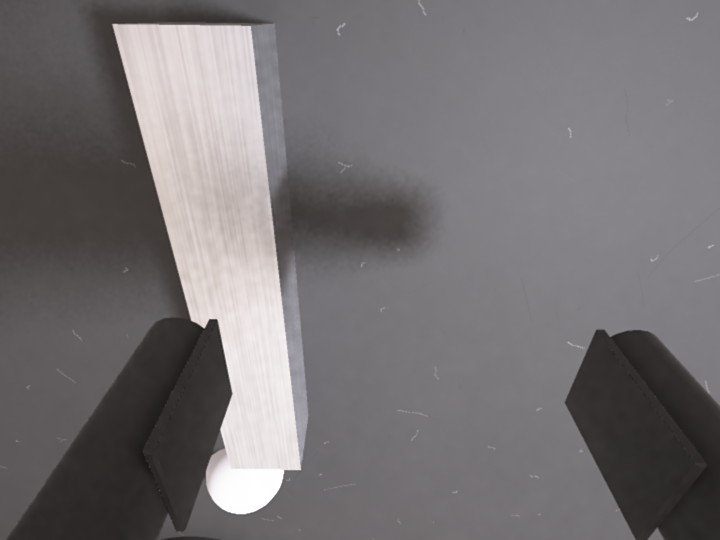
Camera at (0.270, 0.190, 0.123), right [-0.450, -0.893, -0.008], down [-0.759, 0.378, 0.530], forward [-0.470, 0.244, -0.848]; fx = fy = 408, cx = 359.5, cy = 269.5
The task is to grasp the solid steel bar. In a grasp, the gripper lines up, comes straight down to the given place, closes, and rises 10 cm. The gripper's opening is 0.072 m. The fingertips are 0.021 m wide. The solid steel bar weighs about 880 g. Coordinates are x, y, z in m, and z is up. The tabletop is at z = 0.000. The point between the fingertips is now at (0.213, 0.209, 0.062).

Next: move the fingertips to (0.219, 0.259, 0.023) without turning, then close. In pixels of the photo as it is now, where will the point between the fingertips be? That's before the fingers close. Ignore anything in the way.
(235, 310)

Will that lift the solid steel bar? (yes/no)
yes

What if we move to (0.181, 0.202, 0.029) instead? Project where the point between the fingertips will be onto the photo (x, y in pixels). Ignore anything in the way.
(459, 346)

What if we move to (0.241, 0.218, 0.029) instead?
(312, 202)
